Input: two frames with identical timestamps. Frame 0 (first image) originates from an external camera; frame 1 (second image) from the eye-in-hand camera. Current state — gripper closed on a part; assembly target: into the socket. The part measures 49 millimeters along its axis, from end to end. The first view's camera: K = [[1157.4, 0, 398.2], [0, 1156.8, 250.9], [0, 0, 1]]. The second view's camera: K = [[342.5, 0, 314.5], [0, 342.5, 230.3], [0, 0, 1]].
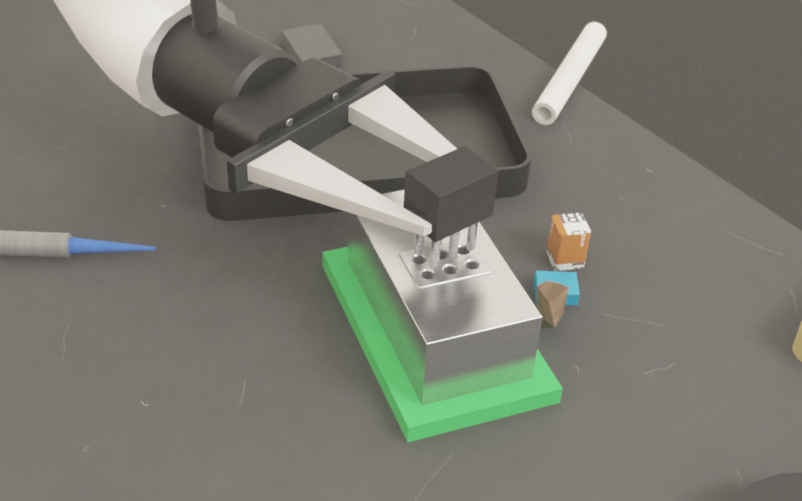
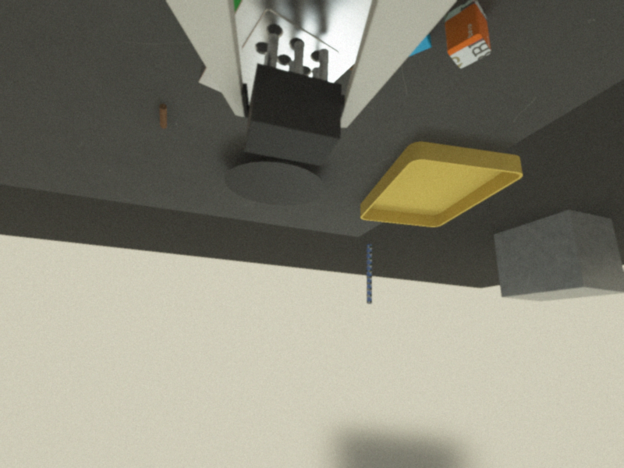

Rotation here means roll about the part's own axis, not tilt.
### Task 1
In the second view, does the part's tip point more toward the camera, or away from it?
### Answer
Away
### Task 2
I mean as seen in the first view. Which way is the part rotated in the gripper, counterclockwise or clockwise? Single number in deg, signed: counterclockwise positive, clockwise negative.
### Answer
-11
